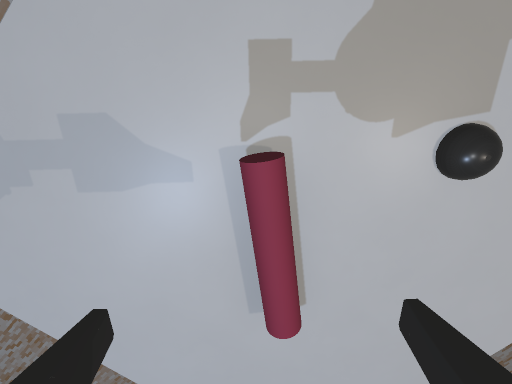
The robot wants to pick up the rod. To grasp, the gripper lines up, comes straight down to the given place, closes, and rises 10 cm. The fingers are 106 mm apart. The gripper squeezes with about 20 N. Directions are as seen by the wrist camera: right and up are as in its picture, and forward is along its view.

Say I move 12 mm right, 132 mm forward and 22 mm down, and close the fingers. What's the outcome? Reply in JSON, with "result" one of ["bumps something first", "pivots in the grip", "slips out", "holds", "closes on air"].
{"result": "holds"}

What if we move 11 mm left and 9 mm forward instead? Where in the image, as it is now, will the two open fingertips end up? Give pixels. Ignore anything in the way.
[95, 310] and [360, 301]

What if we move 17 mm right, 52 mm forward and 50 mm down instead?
[192, 364] and [379, 357]

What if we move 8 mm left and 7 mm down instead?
[88, 339] and [379, 330]

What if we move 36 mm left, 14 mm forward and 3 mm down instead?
[45, 311] and [297, 303]
